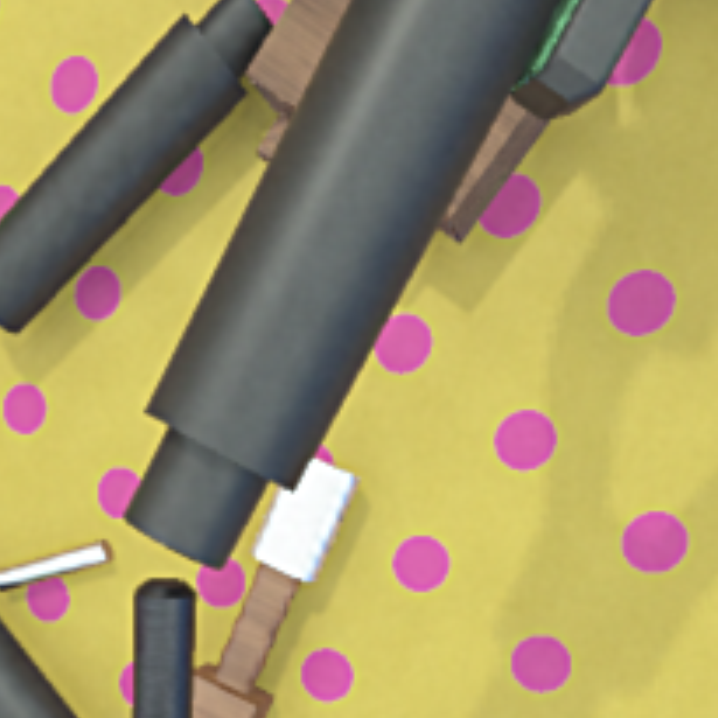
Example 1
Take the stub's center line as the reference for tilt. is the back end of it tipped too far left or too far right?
right
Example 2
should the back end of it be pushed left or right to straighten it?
left
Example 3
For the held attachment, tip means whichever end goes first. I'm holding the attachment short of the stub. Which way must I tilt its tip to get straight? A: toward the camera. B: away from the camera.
B
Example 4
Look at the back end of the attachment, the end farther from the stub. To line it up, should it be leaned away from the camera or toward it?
Toward it
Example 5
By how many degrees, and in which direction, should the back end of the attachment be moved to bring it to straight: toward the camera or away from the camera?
4.6°, toward the camera
